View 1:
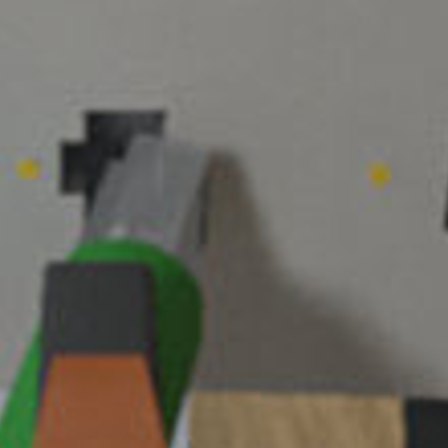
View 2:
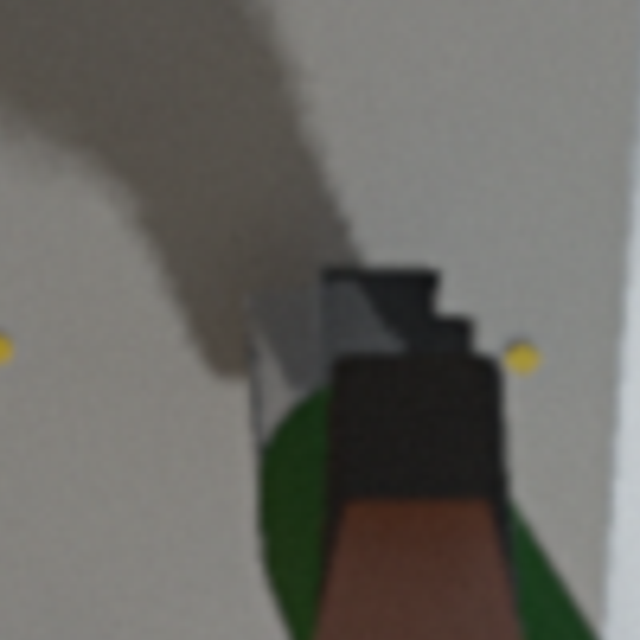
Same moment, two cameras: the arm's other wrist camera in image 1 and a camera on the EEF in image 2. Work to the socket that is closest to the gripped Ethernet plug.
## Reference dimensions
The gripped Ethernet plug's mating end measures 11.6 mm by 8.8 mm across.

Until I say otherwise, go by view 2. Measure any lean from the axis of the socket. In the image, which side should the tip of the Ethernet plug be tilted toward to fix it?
Right
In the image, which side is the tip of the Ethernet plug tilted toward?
Left
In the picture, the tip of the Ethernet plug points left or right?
left
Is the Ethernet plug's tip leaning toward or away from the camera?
It's leaning away from the camera.
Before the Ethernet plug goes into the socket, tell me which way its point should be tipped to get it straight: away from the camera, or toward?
Toward
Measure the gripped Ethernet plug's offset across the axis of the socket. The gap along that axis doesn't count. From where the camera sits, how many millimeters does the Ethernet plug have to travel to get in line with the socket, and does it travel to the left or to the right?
4 mm, to the right
